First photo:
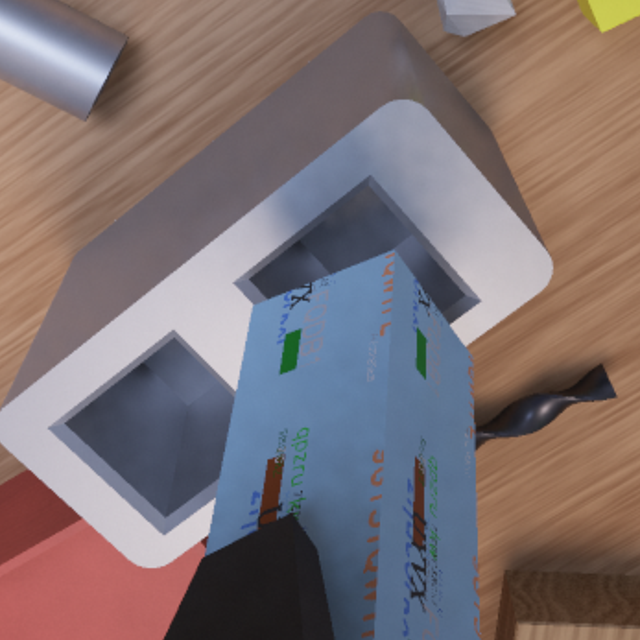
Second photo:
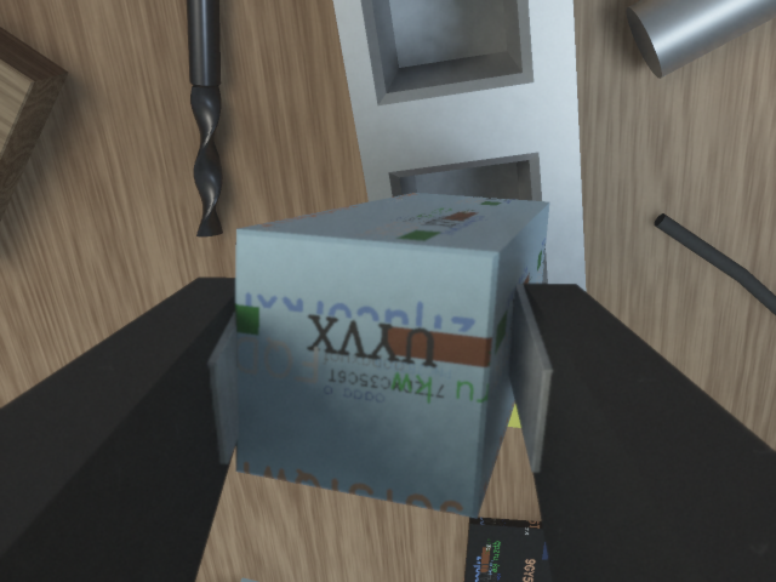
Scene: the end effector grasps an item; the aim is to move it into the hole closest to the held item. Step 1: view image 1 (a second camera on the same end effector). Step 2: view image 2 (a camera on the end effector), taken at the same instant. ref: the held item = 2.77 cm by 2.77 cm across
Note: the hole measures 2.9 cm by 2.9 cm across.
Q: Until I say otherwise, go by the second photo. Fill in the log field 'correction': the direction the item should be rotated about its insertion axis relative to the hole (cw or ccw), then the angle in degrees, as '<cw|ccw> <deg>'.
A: ccw 9.4
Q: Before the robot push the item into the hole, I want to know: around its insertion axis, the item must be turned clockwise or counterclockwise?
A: Counterclockwise
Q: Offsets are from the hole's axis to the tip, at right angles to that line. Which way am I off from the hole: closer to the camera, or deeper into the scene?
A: Deeper into the scene.
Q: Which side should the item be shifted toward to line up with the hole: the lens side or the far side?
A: the lens side
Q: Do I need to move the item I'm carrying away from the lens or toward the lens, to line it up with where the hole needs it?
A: I need to move it toward the lens.
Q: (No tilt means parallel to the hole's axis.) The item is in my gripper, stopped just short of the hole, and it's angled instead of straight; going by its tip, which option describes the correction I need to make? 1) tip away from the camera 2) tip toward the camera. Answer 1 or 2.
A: 2
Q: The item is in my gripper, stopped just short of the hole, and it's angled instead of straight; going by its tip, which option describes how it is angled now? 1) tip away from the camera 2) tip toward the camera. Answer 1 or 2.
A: 1
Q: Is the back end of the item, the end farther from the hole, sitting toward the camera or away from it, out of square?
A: Toward the camera
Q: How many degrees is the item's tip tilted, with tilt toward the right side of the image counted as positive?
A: 10.2°
